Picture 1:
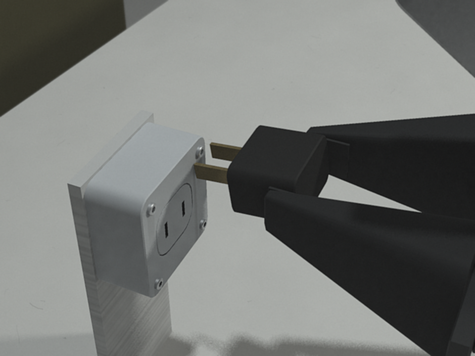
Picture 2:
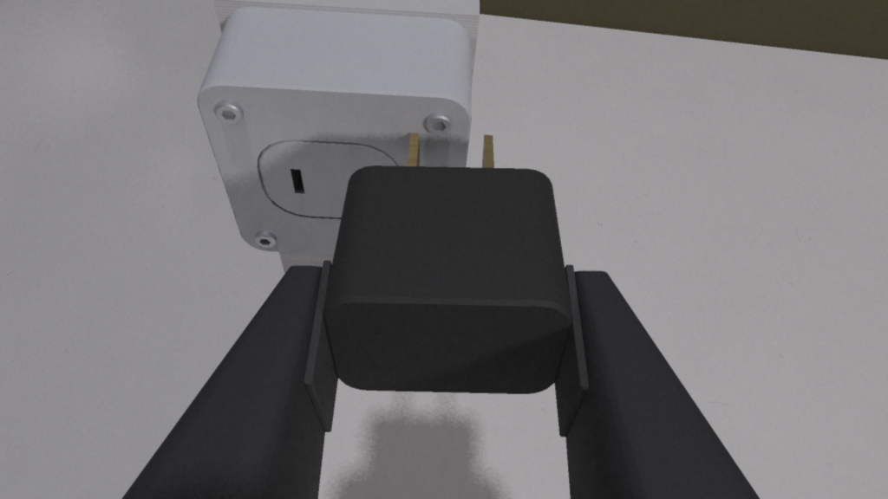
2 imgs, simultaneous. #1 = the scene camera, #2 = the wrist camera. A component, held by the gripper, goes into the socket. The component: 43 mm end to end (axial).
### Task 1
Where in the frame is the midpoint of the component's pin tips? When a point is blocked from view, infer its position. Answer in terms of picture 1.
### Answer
(203, 159)
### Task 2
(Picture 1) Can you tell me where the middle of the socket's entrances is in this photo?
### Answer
(175, 219)
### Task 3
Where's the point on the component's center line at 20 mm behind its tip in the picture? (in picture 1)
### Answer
(252, 168)
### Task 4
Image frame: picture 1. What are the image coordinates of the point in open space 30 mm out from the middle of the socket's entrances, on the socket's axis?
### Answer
(251, 242)
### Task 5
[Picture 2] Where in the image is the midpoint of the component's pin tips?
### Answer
(451, 147)
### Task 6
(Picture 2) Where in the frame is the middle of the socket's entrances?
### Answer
(331, 183)
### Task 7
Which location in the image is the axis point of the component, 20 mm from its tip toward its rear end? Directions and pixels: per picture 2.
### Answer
(449, 226)
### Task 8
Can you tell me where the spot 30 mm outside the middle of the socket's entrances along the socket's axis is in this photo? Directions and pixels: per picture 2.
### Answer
(307, 319)
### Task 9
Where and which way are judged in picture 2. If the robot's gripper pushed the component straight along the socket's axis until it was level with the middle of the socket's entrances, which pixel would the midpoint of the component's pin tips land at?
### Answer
(451, 145)
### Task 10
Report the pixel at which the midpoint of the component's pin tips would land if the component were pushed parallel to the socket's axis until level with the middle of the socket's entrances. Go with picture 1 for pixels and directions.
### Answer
(202, 159)
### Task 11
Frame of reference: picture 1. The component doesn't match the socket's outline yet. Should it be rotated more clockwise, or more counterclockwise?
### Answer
It should be rotated more clockwise.
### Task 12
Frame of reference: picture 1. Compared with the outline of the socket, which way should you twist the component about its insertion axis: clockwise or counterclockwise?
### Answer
Twist it clockwise.
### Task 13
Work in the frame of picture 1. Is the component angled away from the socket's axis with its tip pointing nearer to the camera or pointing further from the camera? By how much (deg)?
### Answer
4.8° further
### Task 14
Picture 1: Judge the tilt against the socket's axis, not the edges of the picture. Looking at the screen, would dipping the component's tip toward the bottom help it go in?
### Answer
No
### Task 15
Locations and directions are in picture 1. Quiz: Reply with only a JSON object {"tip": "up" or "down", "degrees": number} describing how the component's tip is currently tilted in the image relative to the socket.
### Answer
{"tip": "down", "degrees": 4.3}
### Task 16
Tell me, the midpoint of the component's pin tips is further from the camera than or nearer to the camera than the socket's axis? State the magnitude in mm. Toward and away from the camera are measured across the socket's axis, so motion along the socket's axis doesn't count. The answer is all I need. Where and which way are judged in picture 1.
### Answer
9 mm further
